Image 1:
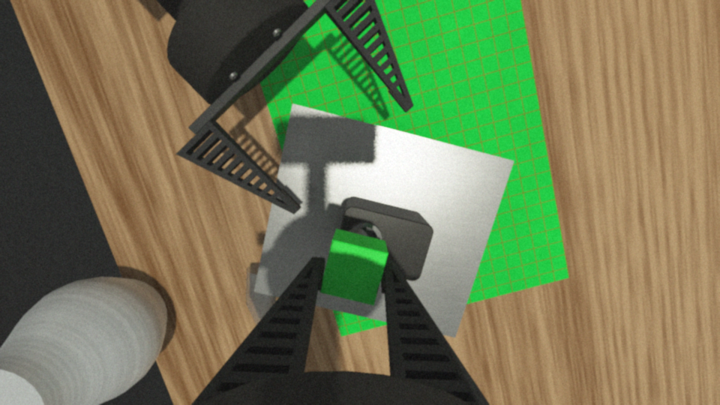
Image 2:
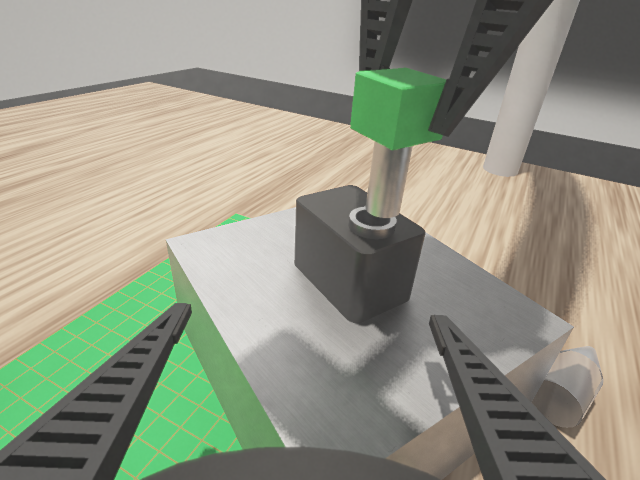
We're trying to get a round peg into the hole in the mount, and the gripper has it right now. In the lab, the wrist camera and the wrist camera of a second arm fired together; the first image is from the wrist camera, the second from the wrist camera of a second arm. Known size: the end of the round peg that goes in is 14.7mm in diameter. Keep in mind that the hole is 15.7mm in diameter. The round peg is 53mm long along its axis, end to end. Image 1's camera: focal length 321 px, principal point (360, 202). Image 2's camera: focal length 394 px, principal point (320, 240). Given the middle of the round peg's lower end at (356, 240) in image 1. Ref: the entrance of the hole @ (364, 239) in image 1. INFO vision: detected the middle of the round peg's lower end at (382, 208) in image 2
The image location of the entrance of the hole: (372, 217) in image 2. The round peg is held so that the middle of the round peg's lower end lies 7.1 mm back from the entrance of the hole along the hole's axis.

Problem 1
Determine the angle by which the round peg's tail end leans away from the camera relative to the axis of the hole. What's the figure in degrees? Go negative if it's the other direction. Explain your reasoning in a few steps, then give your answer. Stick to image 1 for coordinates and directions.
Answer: If it were straight, the round peg would be seen about 17° from end-on
It's seen about 15° from end-on
Its tail end leans 17 - 15 = 2° towards the camera, so its tip points away from the camera
So: -2
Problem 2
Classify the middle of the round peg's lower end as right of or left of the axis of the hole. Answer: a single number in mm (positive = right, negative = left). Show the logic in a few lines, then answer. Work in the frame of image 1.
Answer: Tip at (356, 240), hole at (364, 239)
Gap along the axis ≈ 7.1 mm
Pushed straight in, it lands at (356, 236)
Its miss has a component of 8.4 px left
Scale that way ≈ 1.62 px/mm
Offset = 8.4 / 1.62 = 5.2 mm
So: -5.2
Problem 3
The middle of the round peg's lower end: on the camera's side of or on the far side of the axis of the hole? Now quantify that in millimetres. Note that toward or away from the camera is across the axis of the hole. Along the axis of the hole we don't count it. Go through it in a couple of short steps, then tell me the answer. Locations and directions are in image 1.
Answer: Image 1: tip at (356, 240), hole at (364, 239)
Image 2: tip at (382, 208), hole at (372, 217)
Let g be the gap along the axis, d the offset away from image 1's camera, and s the offset to the right in image 1
s ≈ -5.2 mm
In image 1 it looks 0.1 mm out along the axis: 0.29 g + 0.96 d + 0.04 s = 0.1
In image 2 it looks 4.2 mm out along the axis: 0.88 g + 0.41 d + 0.25 s = 4.2
Solving: g = 7.1 mm, d = -1.8 mm
So: Camera's side, 1.8 mm
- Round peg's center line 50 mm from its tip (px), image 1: (353, 270)
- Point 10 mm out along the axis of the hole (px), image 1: (365, 244)
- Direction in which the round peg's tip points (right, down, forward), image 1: [0.01, -0.15, 0.99]
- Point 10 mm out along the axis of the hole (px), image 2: (376, 197)
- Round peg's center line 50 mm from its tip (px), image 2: (402, 86)
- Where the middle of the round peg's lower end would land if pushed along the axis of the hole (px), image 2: (380, 223)
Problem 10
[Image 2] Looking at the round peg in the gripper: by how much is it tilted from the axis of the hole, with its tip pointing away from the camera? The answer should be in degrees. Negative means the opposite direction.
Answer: +2
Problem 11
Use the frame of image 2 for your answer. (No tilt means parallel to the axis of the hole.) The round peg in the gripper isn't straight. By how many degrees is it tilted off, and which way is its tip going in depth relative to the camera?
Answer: 2°, tip away from the camera
